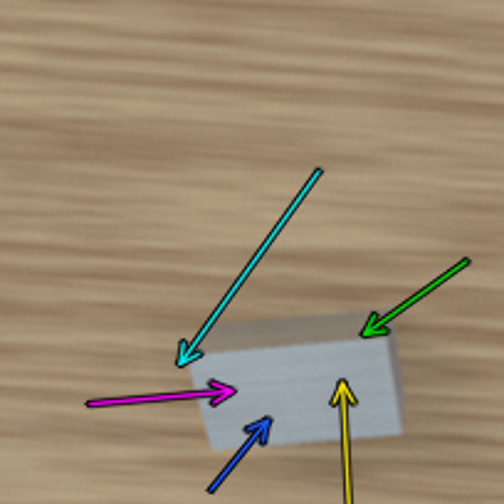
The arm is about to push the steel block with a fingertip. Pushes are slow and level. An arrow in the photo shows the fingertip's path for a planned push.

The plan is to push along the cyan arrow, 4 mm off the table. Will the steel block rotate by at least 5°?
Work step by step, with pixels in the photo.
The push goes from [319, 171] to [180, 363].
In the photo, it goes mostly down.
The center of mass is at [301, 379]. Projected to the push's height, it's at [303, 373].
The push's line passes left of the center of mass.
Pushing down, left of the center of mass, turns it counterclockwise.
Answer: Yes.
